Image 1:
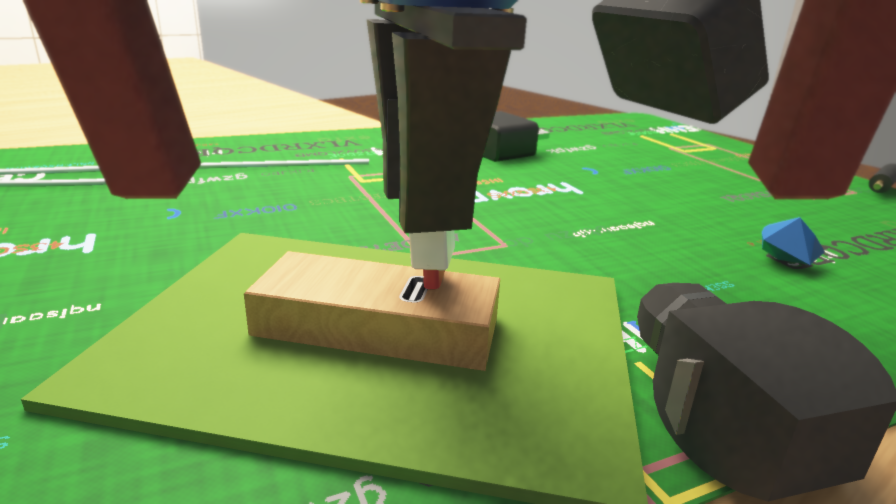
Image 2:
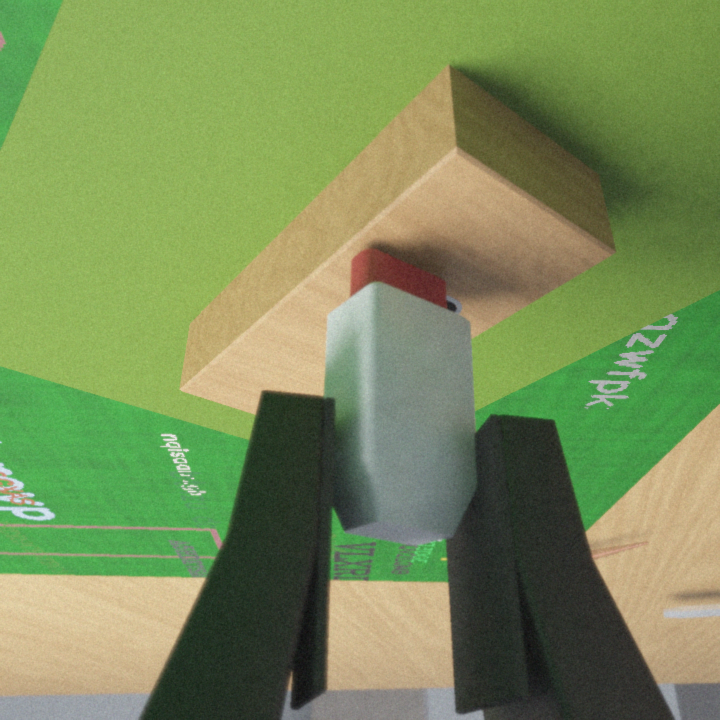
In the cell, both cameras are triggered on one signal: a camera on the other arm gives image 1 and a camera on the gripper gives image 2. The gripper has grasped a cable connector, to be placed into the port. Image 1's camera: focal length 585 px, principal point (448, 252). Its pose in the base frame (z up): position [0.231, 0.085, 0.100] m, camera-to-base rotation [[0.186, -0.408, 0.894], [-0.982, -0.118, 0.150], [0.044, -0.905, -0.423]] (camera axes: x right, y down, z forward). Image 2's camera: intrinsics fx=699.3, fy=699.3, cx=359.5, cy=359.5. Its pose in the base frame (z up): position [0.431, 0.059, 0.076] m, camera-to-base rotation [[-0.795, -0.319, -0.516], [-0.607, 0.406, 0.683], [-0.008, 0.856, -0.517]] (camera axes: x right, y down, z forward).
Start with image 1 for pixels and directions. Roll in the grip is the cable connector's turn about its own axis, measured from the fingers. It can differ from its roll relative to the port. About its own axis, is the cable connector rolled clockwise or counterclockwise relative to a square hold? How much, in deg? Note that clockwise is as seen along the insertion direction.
24 deg clockwise
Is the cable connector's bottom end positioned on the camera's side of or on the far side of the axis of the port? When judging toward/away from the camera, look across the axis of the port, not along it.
far side
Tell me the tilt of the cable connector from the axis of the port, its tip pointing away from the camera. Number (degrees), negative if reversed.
1
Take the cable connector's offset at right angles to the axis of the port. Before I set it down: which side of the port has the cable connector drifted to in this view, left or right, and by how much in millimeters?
Right, 5.5 millimeters
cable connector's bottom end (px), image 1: (435, 278)
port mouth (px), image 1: (416, 288)
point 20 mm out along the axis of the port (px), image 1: (417, 224)
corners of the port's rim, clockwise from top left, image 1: (412, 276), (430, 278), (419, 301), (400, 299)
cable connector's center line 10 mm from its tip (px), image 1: (433, 247)
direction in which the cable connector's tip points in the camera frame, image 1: [0.04, 0.90, 0.44]
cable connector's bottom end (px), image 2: (399, 271)
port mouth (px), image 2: (411, 297)
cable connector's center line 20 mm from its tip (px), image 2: (399, 413)
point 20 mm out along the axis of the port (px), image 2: (416, 426)
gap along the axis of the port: 0.0010 m
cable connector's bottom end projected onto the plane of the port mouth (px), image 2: (399, 265)
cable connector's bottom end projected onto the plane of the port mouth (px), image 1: (435, 281)
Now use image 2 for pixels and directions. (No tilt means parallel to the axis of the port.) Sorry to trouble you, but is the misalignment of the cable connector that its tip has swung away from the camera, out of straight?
No
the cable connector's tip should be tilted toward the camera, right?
no
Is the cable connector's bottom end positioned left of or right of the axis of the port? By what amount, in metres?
0.0016 m left
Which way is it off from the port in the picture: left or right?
Left
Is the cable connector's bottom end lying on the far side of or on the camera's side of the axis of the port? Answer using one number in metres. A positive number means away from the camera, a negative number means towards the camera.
-0.0073
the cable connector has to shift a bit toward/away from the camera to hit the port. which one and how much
away, 7.3 mm
